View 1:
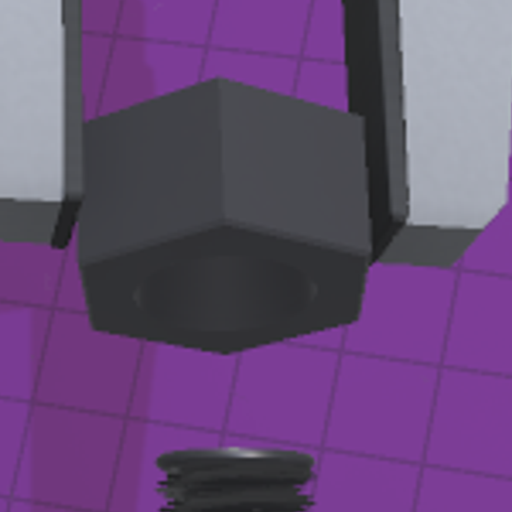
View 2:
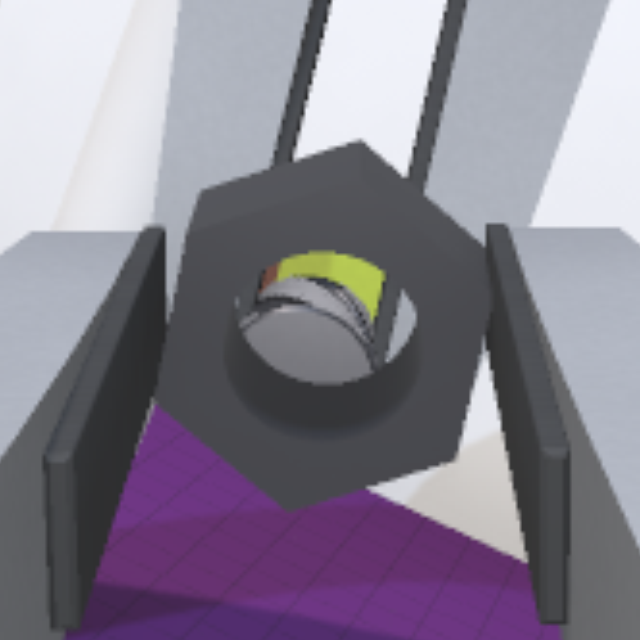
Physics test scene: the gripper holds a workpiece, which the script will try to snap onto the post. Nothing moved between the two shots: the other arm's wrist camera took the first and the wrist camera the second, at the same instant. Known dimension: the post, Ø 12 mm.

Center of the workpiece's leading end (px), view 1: (225,295)
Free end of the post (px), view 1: (235,456)
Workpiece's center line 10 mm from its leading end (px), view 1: (219,163)
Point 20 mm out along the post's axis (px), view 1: (235,182)
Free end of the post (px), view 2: (297,386)
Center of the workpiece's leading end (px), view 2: (326,296)
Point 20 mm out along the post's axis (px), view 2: (287,430)
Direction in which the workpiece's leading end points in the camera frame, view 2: [-0.01, -0.22, 0.98]
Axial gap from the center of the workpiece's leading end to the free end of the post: 10 mm
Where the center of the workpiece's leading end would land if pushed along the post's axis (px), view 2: (329,283)
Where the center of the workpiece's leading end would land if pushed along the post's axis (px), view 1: (225,444)
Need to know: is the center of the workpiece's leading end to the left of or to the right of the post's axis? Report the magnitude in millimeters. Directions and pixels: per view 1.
1 mm left
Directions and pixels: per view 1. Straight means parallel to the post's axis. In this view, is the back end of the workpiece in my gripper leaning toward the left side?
Yes
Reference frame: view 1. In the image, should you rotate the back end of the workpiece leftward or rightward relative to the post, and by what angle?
Rightward, 2°
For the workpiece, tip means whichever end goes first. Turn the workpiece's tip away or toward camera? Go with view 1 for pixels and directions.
away
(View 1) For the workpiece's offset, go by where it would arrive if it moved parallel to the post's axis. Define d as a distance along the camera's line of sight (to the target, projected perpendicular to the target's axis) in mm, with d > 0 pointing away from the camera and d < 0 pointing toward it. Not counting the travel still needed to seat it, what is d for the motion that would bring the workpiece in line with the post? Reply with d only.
8
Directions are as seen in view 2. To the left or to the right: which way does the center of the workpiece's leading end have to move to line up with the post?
Left
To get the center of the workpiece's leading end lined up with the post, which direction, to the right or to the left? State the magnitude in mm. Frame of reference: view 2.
2 mm left
